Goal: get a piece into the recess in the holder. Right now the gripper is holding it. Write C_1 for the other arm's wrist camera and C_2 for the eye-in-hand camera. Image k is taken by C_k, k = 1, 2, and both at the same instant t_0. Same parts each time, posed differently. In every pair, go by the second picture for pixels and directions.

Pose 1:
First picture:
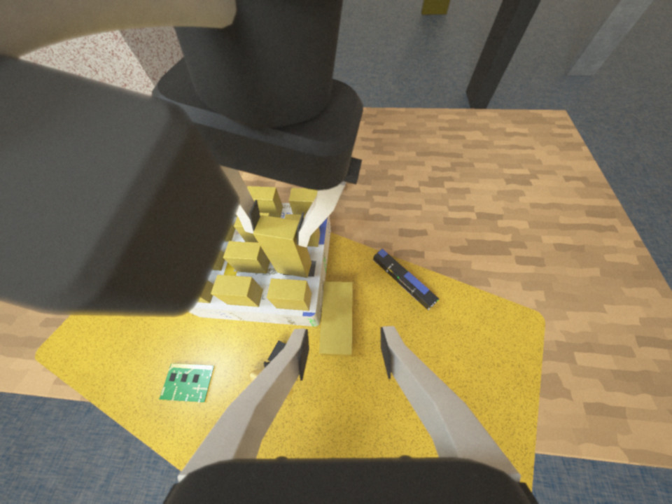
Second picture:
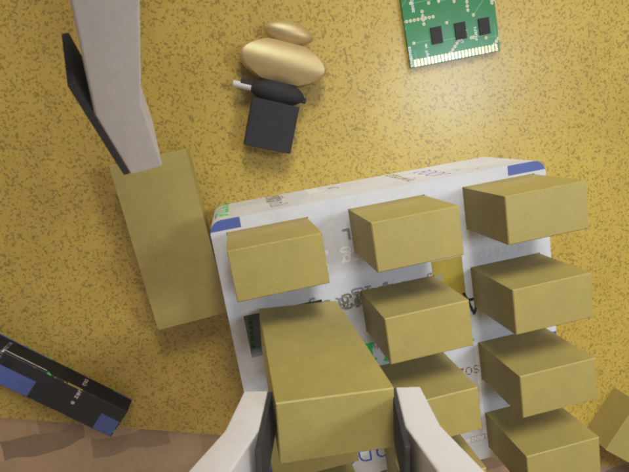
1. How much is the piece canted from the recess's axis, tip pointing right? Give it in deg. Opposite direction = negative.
0
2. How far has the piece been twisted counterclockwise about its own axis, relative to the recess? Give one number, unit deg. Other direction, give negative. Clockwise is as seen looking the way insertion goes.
-7
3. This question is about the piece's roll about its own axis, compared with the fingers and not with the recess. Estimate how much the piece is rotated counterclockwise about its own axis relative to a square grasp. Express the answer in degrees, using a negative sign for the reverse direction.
0
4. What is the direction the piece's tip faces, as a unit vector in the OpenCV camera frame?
[-0.17, -0.18, 0.97]

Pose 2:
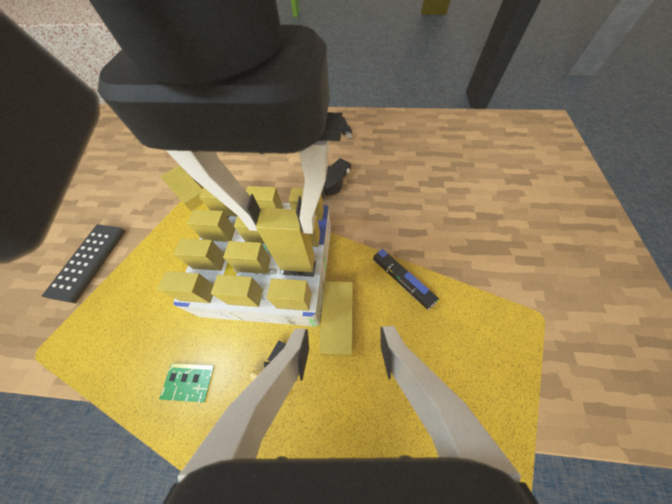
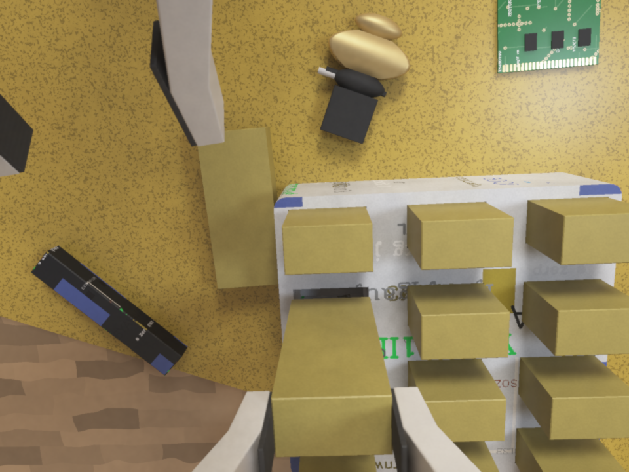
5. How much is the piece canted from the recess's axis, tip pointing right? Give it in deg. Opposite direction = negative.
0
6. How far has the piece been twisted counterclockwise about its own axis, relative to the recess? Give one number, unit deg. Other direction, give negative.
0
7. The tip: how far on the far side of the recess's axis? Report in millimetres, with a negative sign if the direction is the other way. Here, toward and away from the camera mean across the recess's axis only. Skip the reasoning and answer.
0.0
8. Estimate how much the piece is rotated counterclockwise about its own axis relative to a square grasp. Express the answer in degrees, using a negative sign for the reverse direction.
0
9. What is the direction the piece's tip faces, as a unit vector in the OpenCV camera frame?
[0.03, -0.22, 0.97]

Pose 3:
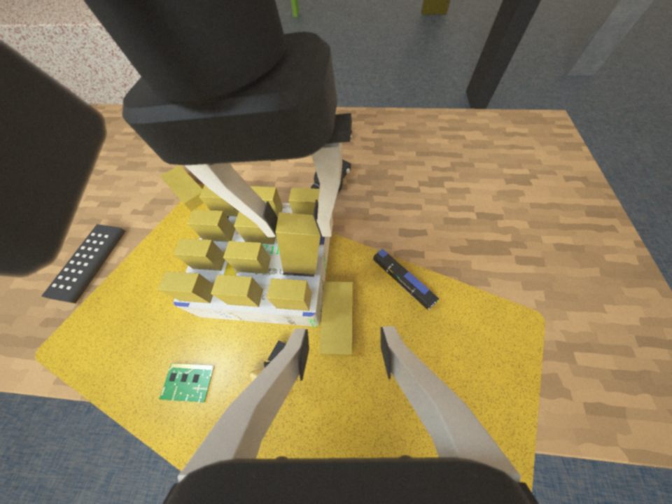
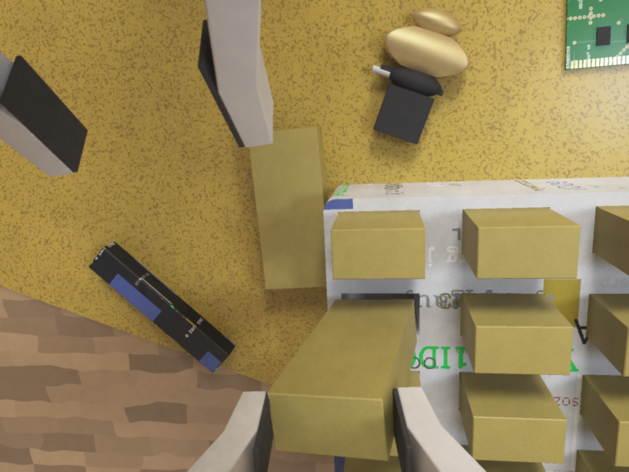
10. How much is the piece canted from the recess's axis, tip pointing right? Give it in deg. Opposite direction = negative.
9
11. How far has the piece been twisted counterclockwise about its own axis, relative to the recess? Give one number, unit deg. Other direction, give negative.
4
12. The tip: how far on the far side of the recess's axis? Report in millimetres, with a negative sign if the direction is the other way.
-0.5
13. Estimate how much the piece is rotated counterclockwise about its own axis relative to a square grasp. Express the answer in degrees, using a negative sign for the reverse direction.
4
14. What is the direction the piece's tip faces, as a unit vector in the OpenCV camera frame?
[0.29, -0.22, 0.93]

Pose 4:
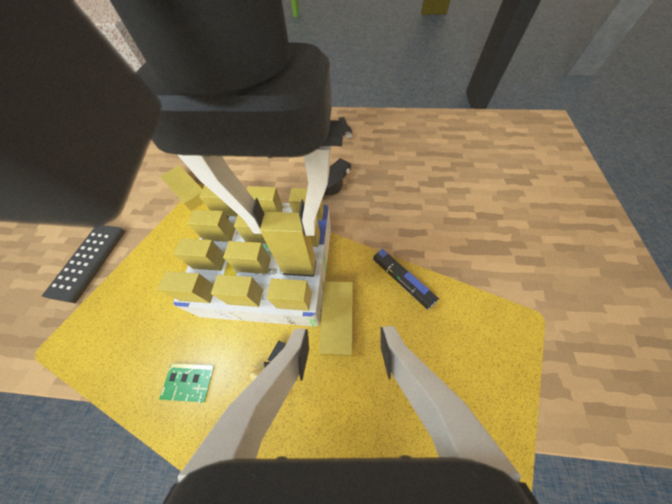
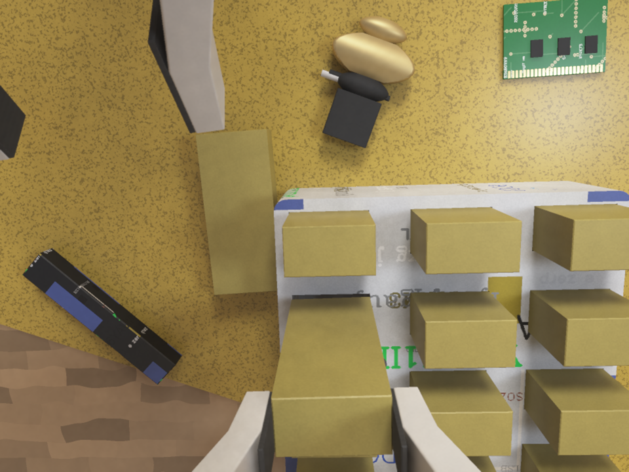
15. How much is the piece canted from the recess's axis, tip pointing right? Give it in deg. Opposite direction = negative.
0
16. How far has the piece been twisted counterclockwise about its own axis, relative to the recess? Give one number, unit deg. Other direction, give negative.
1
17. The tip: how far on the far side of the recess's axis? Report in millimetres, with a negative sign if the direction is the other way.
-0.1
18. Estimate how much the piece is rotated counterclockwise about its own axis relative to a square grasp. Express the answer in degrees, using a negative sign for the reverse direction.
0
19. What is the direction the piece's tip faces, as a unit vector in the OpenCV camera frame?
[0.03, -0.22, 0.97]

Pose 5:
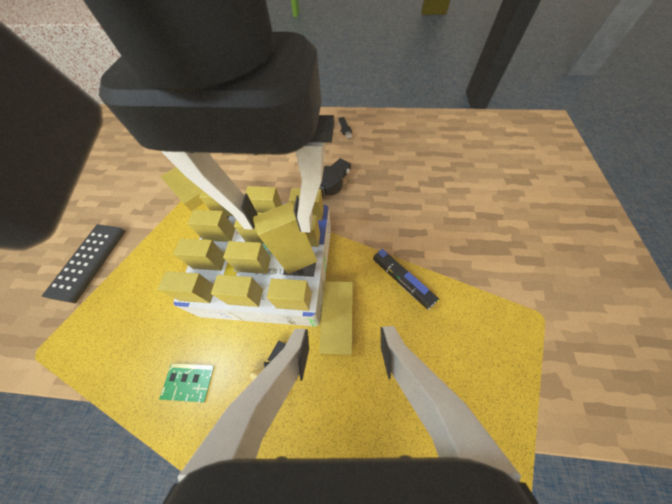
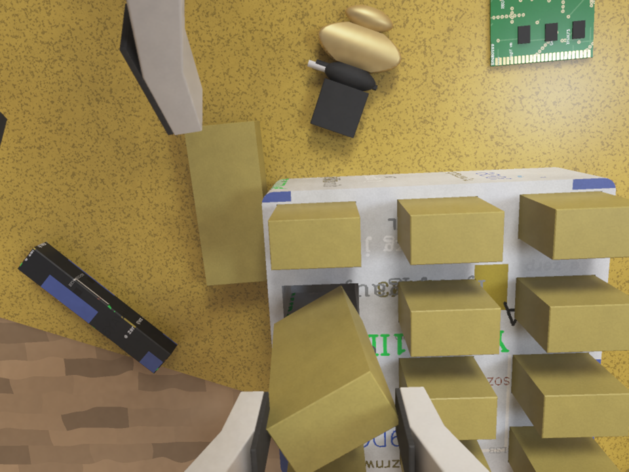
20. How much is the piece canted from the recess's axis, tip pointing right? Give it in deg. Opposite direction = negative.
-5
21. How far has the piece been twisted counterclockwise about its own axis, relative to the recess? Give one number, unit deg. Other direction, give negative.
28
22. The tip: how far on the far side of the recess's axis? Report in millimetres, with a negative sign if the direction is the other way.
5.0
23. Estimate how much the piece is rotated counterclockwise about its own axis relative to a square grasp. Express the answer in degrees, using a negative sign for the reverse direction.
28
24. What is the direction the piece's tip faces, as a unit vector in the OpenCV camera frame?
[-0.05, -0.20, 0.98]

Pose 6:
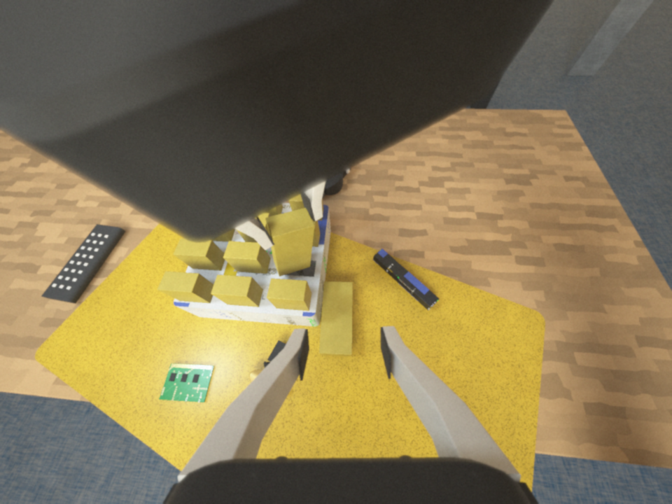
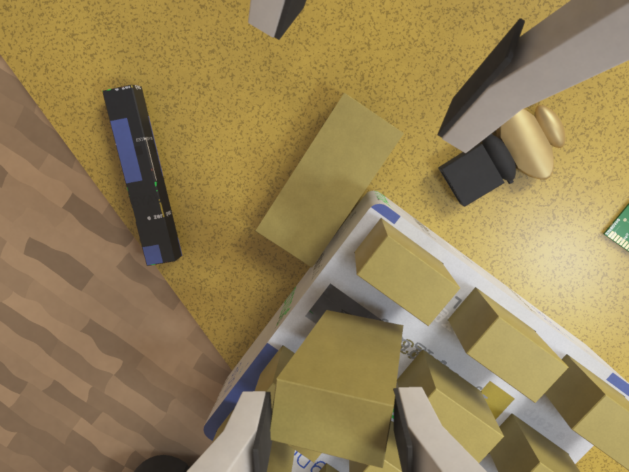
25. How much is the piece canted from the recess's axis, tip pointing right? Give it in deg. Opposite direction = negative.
8
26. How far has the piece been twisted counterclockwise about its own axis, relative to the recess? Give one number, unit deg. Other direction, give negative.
28
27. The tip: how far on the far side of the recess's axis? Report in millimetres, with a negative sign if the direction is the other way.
4.7
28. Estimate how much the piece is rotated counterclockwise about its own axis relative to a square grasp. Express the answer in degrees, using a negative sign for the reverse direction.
-11
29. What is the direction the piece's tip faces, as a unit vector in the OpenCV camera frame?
[0.20, -0.10, 0.97]
